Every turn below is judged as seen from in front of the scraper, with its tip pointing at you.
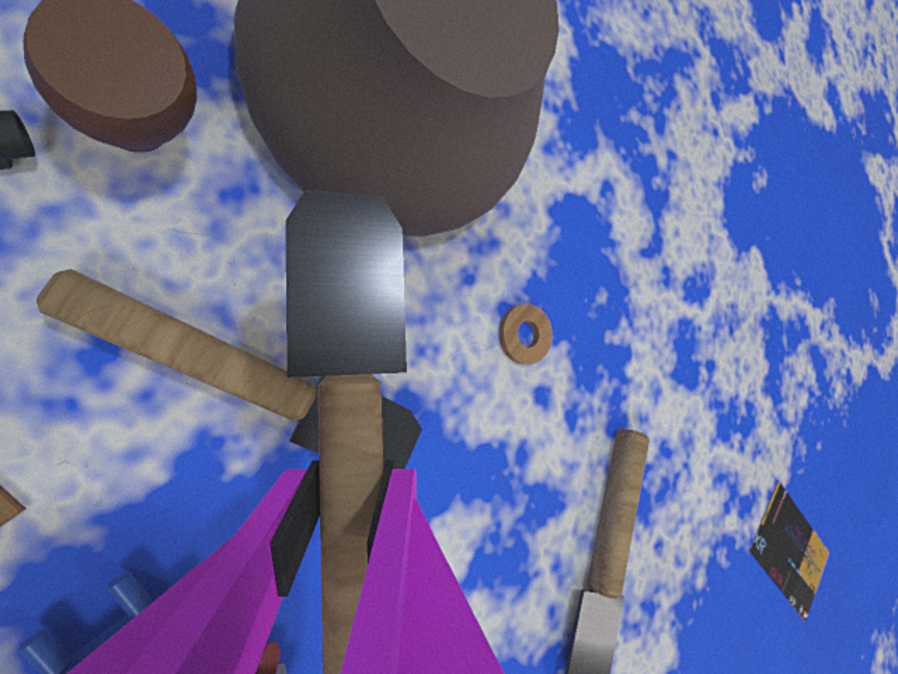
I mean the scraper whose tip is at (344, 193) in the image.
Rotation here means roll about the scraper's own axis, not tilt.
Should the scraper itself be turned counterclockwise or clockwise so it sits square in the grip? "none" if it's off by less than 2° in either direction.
clockwise
